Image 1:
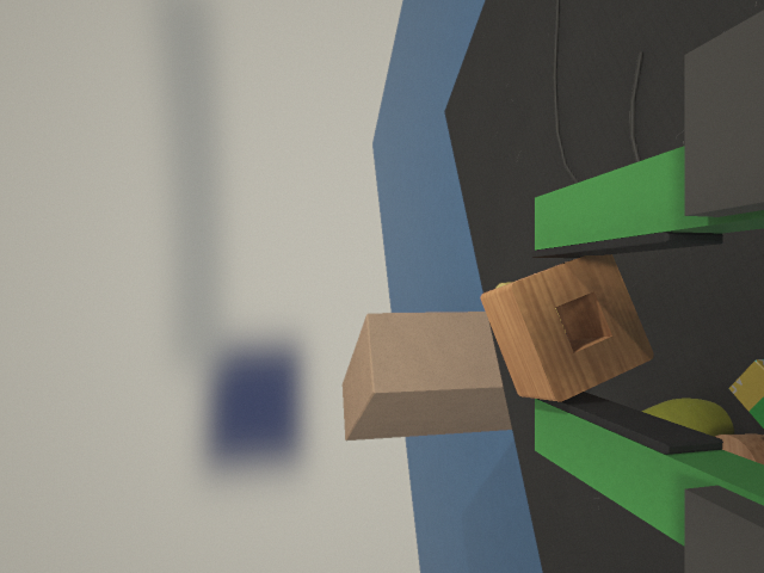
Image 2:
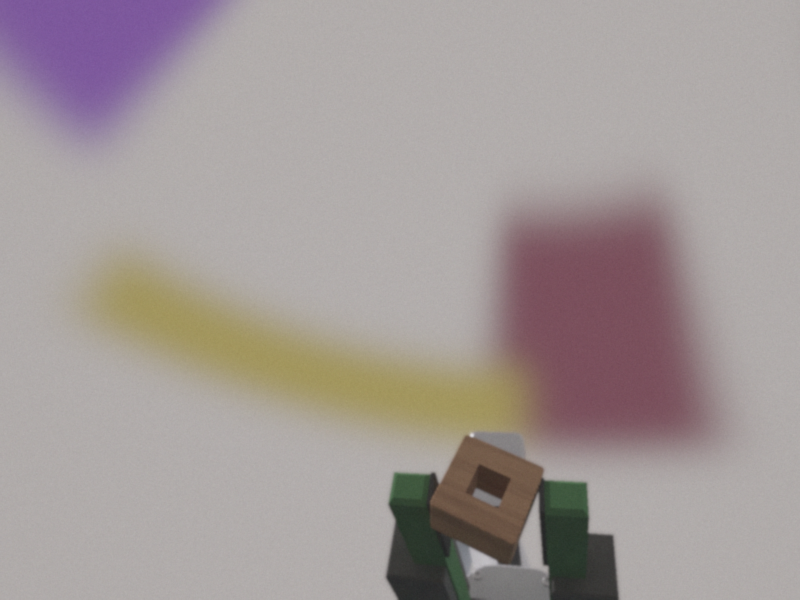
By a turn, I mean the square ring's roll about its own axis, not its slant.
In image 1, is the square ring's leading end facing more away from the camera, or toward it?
away

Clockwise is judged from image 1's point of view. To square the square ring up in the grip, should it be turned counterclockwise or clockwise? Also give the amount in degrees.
clockwise, 19 deg
